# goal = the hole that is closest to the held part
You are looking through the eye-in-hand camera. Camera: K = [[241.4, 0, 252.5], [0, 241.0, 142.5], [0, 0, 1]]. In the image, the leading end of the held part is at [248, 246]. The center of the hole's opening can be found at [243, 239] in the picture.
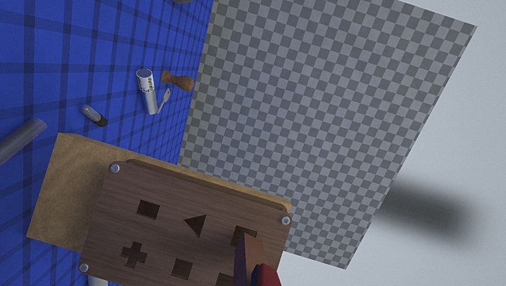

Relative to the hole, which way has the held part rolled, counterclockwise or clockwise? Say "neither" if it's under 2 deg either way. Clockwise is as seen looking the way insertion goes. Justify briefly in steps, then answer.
Across its tip, its midline runs from [239, 241] to [257, 250]
Matched to the hole, that would run from [238, 243] to [258, 248]
So it's rolled about 10° clockwise
Final answer: clockwise
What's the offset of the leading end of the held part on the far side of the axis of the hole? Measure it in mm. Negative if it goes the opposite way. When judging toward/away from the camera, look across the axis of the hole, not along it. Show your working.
Tip at [248, 246], hole at [243, 239]
Gap along the axis ≈ 4.5 mm
Pushed straight in, it lands at [248, 243]
Its miss has a component of 4.4 px away from the camera
Scale that way ≈ 1.32 px/mm
Offset = 4.4 / 1.32 = 3.3 mm
Final answer: +3.3
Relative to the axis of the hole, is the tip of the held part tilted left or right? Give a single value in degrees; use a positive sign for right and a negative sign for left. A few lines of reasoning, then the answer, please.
Tip at [248, 246]
30 mm back along its center line: [250, 262]
If it were straight, that would be at [248, 267]
The difference has a component of 1.5 px right
At about 1.63 px/mm, that's 1.5 / 1.63 = 0.9 mm
Its back end leans asin(0.9 / 30) = 2° that way, so its tip points left
Final answer: -2
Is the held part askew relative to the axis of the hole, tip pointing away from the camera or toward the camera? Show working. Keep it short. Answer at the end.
Tip at [248, 246]
30 mm back along its center line: [250, 262]
If it were straight, that would be at [248, 267]
The difference has a component of 4.1 px toward the camera
At about 1.62 px/mm, that's 4.1 / 1.62 = 2.5 mm
Its back end leans asin(2.5 / 30) = 5° that way, so its tip points away from the camera
Final answer: away
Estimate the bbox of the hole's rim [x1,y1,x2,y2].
[229, 225, 257, 252]
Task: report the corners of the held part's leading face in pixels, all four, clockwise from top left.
[244, 232], [261, 241], [252, 259], [234, 250]
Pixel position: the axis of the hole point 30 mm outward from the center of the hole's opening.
[242, 258]
